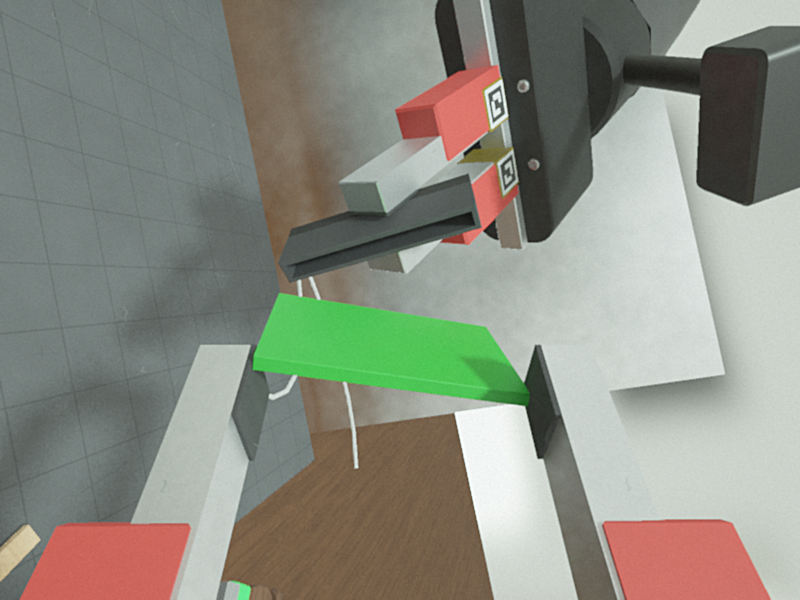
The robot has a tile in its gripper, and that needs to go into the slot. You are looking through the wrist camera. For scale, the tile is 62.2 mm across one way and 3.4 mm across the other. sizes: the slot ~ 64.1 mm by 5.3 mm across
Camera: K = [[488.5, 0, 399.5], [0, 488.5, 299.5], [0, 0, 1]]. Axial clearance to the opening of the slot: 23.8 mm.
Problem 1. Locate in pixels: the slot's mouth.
(377, 246)
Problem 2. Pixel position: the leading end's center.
(385, 315)
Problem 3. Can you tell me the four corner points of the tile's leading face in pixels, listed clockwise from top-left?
(279, 292), (485, 326), (482, 336), (277, 303)
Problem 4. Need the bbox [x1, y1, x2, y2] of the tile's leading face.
[277, 292, 485, 336]
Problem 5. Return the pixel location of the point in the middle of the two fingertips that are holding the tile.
(396, 368)
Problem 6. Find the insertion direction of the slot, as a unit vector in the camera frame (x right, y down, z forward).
[0.02, -0.61, 0.79]
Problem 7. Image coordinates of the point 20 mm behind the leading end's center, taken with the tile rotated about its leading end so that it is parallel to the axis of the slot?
(381, 363)
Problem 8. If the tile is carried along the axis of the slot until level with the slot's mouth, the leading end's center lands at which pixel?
(388, 270)
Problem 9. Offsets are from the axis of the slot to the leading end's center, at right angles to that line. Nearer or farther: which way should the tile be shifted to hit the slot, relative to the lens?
Nearer
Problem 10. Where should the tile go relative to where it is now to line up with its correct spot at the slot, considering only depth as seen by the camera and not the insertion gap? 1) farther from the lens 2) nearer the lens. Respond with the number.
2
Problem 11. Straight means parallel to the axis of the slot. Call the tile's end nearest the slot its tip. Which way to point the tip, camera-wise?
Toward the camera.
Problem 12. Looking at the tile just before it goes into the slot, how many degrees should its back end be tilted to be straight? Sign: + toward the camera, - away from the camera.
-18°
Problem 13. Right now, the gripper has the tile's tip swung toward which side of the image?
Left
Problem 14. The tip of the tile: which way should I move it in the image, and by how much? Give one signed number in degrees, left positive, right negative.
-5°
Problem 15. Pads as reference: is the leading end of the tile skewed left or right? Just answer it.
left
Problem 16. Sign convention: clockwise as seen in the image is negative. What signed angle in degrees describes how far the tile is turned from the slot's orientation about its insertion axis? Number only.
-32
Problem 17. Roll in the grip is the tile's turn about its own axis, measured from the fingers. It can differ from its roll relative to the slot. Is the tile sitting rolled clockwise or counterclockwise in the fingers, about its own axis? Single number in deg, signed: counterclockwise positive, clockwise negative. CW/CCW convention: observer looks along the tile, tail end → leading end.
-12
